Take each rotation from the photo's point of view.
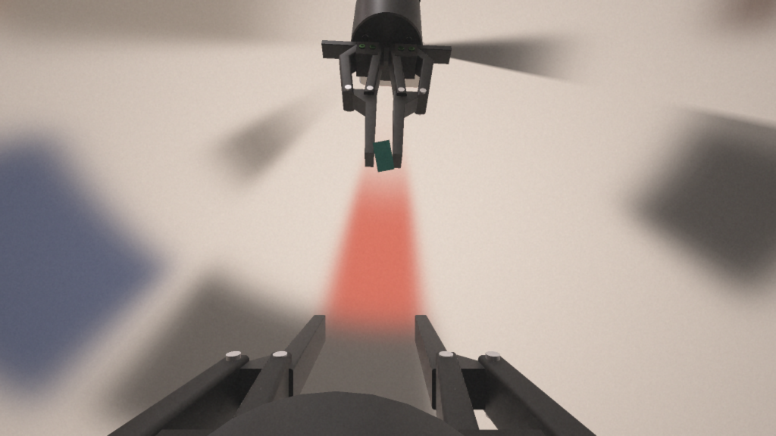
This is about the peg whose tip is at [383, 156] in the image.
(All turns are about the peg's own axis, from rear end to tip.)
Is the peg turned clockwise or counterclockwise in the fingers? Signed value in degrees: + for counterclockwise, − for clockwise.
13
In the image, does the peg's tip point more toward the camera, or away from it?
Toward
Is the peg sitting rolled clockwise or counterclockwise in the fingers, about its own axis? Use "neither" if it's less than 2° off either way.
Counterclockwise
